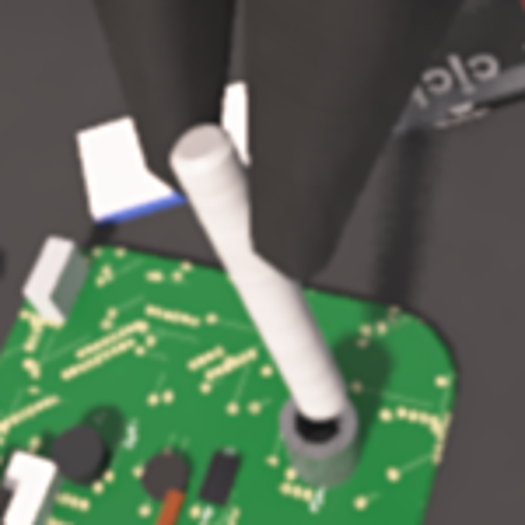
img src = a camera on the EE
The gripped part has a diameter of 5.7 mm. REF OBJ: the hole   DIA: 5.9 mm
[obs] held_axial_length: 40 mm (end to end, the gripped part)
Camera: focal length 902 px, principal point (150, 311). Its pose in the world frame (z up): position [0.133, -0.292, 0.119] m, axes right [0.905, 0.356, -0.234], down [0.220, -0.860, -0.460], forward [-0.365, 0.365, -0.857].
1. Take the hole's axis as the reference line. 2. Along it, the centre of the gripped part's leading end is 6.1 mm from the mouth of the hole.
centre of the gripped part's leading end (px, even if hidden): (324, 400)
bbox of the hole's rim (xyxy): [293, 399, 342, 444]
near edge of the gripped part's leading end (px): (326, 415)
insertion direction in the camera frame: [0.23, 0.46, 0.86]
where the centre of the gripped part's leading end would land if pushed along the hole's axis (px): (327, 419)
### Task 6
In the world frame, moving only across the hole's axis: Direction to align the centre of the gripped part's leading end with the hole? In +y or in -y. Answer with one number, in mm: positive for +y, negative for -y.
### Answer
-0.6
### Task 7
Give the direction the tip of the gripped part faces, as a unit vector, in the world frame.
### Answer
[0.24, -0.13, -0.96]
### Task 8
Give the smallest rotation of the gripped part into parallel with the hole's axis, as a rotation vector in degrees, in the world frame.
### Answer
[7, 14, 0]
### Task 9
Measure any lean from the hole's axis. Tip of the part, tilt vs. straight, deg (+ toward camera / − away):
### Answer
13°
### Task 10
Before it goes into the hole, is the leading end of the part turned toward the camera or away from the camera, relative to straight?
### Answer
toward
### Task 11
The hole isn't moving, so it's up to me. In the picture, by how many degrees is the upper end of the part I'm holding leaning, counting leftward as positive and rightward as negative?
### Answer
9°
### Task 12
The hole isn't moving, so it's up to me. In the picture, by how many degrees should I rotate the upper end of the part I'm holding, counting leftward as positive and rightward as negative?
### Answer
-9°
